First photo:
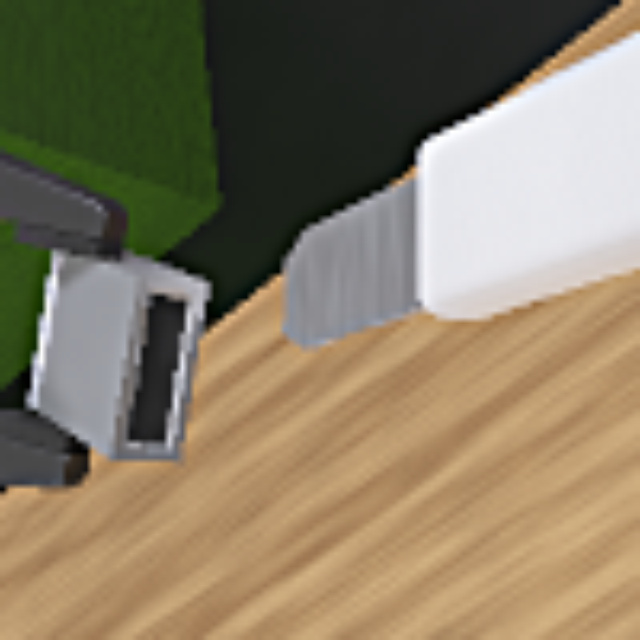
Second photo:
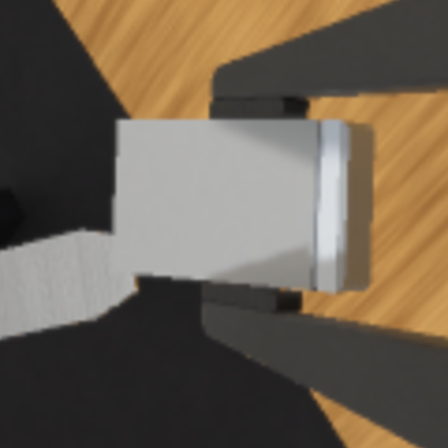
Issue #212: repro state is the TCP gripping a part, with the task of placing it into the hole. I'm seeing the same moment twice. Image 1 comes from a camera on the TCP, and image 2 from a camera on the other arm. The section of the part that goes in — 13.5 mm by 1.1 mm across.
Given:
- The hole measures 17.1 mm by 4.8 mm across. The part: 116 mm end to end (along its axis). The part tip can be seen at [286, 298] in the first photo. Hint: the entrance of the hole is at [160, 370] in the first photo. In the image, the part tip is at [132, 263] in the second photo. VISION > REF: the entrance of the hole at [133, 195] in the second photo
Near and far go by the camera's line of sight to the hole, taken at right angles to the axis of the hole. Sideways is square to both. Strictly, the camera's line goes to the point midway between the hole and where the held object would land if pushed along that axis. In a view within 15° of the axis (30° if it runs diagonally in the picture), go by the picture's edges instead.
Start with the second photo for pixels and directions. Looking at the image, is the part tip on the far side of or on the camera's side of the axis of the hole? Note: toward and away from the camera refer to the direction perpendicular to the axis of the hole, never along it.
Far side
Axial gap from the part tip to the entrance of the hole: 7.9 mm
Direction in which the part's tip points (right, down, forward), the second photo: [0.83, -0.27, -0.48]
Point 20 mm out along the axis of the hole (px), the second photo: [26, 189]
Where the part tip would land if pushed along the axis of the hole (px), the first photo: [261, 289]
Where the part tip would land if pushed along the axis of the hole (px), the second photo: [175, 267]
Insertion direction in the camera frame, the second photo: [0.80, -0.01, -0.59]
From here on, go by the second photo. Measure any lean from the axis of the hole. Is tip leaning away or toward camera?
away
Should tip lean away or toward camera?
toward
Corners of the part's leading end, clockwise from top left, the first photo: [284, 263], [289, 263], [287, 333], [282, 333]
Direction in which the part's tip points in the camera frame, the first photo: [-0.45, 0.29, 0.84]
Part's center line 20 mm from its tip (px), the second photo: [27, 288]
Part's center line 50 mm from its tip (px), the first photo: [450, 230]
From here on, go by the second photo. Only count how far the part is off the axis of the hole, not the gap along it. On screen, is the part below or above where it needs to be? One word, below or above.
below
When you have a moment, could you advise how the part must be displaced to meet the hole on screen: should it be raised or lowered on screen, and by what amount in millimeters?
Raised, 9.8 mm
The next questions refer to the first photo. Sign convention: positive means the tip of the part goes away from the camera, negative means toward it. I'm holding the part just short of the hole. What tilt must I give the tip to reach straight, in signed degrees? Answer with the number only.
-9.4
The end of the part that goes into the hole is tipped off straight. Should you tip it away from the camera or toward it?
toward
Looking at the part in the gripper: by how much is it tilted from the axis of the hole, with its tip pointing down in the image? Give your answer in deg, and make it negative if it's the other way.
12.8
